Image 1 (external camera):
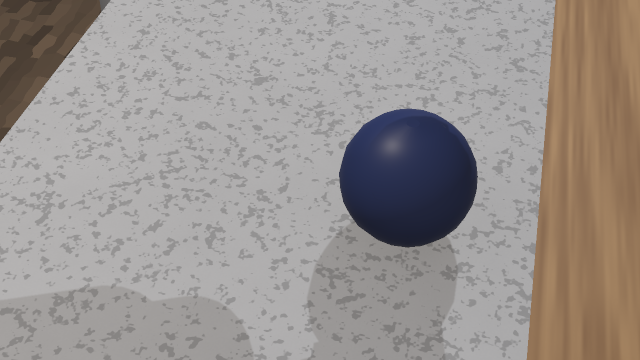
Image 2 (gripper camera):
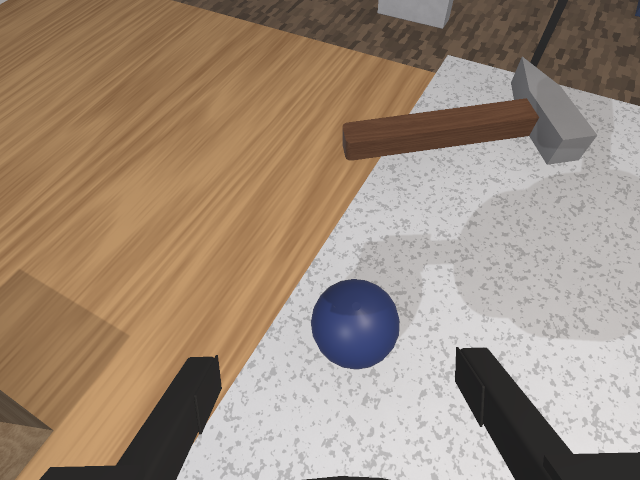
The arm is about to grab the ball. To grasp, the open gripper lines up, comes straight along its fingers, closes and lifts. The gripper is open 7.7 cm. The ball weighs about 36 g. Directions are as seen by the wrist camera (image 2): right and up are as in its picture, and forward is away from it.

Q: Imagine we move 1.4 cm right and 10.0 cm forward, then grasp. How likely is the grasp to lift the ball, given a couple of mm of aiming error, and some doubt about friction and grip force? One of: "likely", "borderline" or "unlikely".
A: likely
